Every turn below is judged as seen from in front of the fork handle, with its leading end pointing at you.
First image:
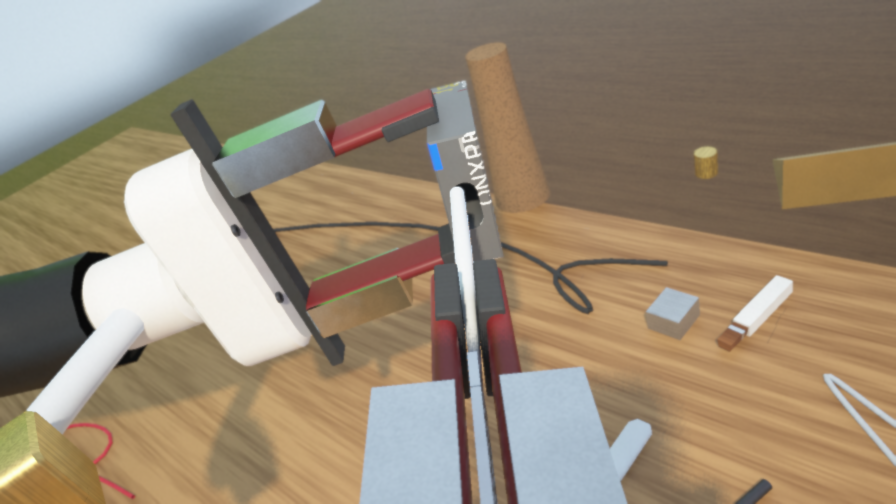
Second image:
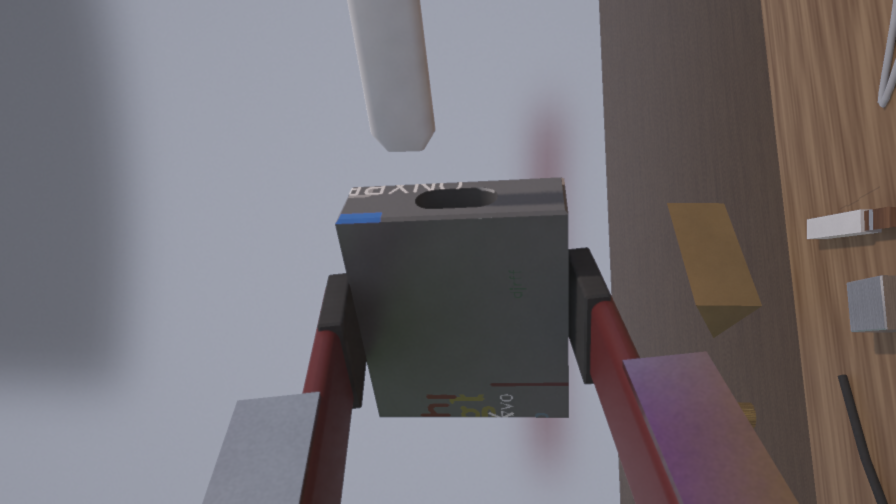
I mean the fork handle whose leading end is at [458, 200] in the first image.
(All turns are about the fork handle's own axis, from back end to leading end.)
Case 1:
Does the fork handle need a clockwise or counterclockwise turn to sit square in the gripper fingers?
Counterclockwise
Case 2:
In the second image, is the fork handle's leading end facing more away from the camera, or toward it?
Away
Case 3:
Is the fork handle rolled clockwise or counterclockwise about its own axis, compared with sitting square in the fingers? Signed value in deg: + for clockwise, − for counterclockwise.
3
